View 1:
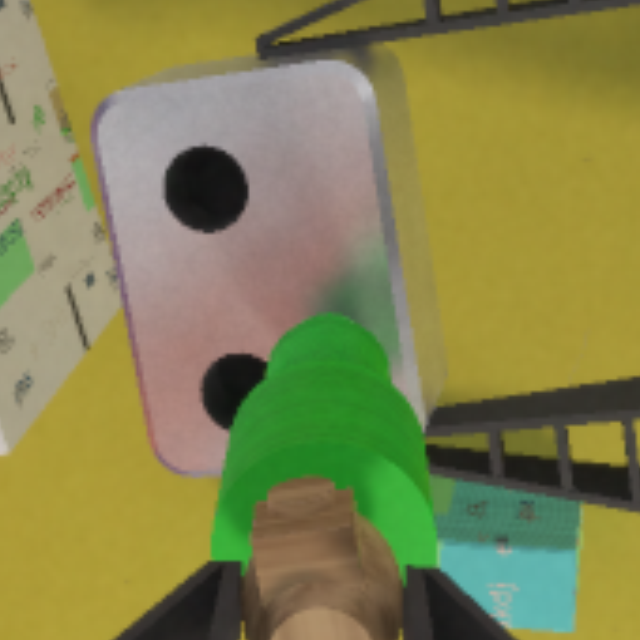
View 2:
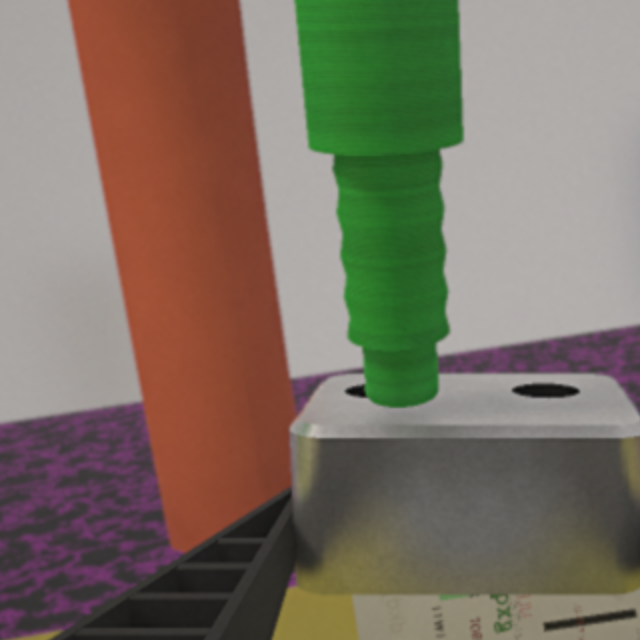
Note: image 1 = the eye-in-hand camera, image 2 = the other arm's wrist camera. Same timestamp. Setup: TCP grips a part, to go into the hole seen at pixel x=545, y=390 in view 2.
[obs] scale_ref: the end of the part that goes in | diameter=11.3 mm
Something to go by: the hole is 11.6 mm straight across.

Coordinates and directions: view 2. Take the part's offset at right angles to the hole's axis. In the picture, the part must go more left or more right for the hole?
More right
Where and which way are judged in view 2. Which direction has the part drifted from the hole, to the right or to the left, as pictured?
It has drifted to the left.
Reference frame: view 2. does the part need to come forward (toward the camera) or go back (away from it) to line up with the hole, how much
back, 14 mm
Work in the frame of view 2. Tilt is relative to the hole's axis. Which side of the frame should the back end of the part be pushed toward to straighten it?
Right
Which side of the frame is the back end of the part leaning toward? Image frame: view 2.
Left
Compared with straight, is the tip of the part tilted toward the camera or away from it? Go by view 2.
The tip is tilted 10° away from the camera.
